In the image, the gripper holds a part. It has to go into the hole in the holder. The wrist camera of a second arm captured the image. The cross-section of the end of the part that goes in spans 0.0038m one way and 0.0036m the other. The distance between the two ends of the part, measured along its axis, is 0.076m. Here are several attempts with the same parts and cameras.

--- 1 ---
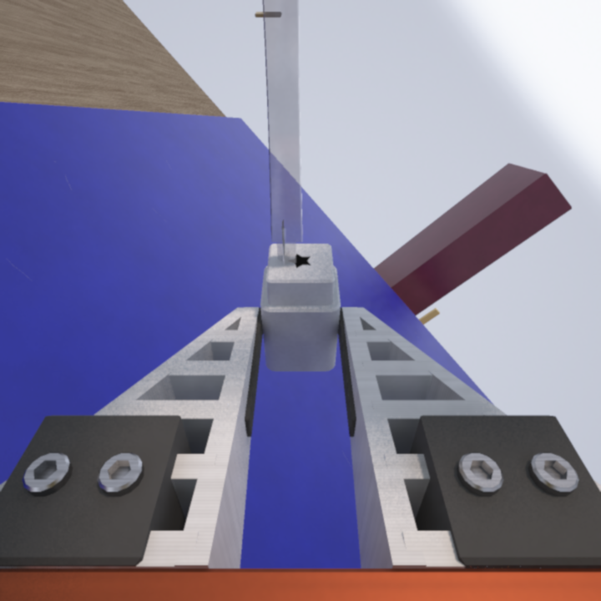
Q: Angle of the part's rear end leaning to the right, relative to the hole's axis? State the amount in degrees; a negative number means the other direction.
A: 0.0
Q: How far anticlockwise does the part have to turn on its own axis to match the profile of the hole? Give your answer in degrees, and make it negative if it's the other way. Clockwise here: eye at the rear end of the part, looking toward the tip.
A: 0.2
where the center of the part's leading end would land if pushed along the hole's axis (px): [287, 260]

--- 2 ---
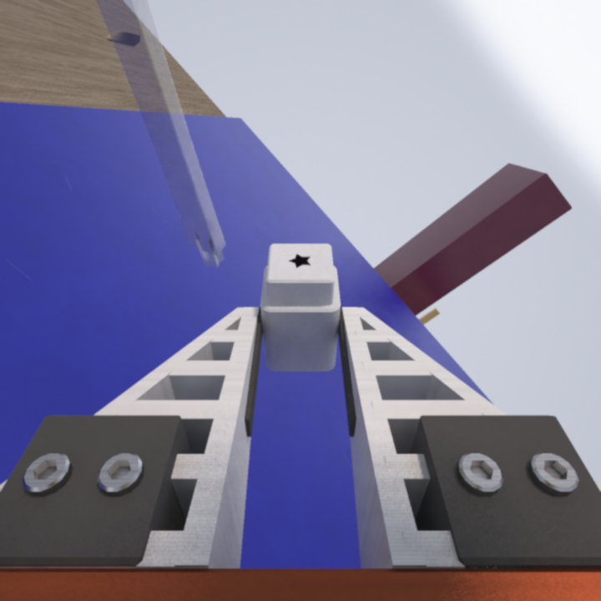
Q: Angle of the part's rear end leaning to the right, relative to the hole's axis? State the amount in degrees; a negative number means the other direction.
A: -3.5
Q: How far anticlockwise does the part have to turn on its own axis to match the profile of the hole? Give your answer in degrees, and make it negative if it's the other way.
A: 24.0
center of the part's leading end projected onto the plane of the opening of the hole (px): [215, 267]

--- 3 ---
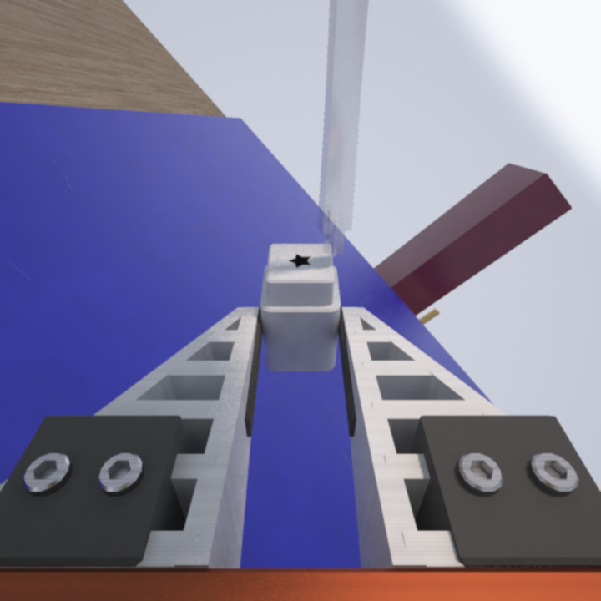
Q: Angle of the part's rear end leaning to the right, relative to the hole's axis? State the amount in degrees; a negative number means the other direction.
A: 0.0
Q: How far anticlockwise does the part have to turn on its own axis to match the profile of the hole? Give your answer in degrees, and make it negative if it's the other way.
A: -16.6
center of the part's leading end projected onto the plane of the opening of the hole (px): [332, 261]

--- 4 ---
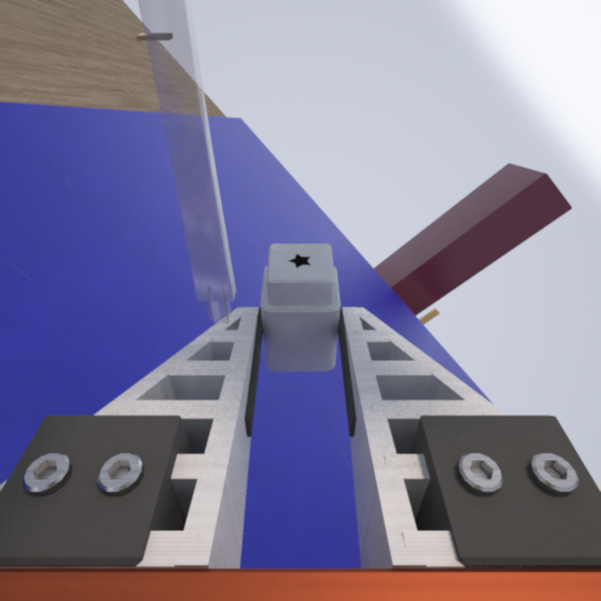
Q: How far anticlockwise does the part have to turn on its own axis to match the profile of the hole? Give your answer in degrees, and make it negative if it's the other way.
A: 2.2
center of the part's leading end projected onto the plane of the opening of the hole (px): [221, 319]

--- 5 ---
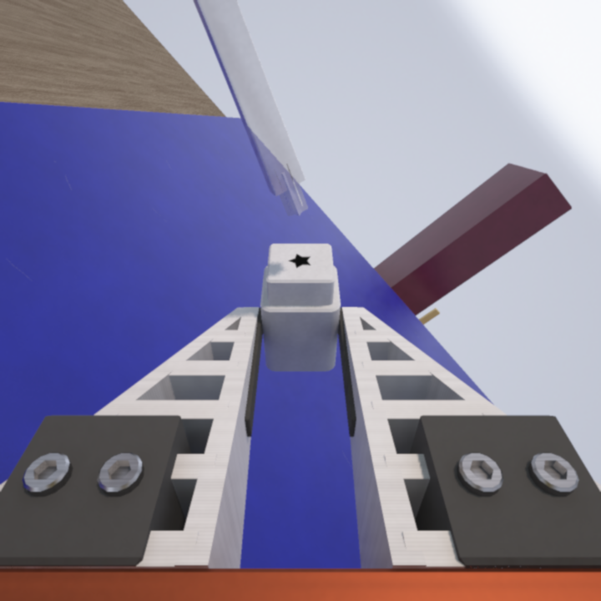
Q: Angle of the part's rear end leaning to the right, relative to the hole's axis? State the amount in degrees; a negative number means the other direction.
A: -18.9
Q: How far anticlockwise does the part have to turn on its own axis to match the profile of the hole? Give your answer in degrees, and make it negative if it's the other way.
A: -27.2
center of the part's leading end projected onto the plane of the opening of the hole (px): [298, 265]
